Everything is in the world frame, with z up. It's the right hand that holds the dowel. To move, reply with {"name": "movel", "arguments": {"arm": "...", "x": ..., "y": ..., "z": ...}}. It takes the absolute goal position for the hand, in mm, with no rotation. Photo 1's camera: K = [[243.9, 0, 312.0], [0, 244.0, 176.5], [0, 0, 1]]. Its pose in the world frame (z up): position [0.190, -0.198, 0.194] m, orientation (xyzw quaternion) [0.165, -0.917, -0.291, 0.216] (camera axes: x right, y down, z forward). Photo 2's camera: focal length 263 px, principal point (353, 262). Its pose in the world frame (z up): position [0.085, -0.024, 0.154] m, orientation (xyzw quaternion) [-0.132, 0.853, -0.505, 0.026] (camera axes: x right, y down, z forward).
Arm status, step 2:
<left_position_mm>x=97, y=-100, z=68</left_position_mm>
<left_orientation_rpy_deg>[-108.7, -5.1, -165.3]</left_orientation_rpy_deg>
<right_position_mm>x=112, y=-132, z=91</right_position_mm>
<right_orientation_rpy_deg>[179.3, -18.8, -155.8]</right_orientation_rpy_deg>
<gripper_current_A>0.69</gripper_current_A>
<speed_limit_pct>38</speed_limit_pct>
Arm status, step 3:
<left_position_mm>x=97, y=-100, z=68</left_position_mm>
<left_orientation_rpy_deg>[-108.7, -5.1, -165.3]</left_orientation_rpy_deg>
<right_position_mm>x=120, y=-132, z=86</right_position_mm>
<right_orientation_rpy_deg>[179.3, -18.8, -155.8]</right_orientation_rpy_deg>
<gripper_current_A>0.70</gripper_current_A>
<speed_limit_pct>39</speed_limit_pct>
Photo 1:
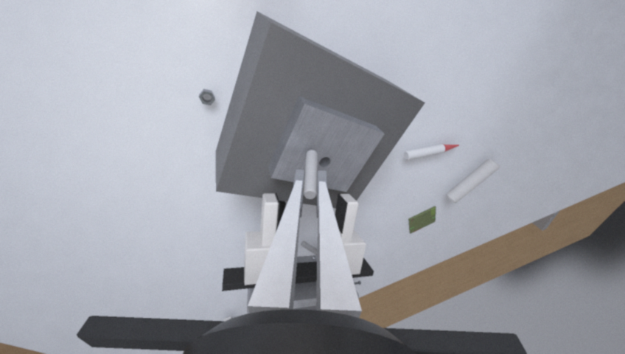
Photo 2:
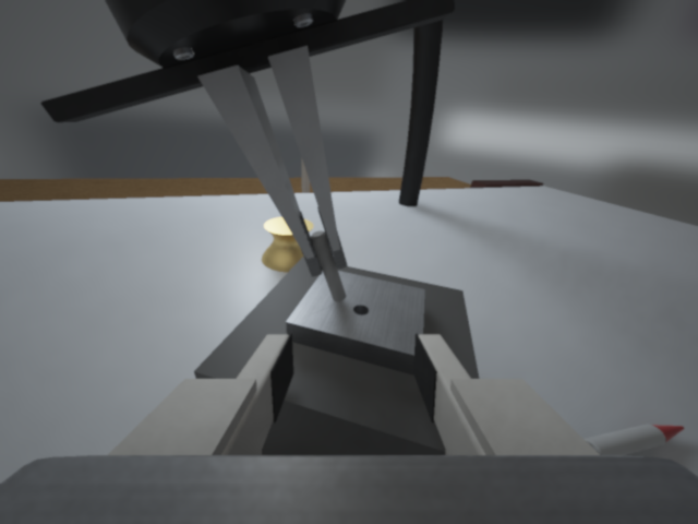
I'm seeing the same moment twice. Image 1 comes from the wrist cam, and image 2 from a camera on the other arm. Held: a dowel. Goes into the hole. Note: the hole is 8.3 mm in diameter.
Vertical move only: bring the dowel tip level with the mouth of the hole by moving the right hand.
{"name": "movel", "arguments": {"arm": "right", "x": 120, "y": -132, "z": 85}}
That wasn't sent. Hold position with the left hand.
{"name": "movel", "arguments": {"arm": "left", "x": 97, "y": -100, "z": 68}}
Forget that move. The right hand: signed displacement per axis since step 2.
x=8, y=0, z=-5
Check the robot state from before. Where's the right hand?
x=120, y=-132, z=86
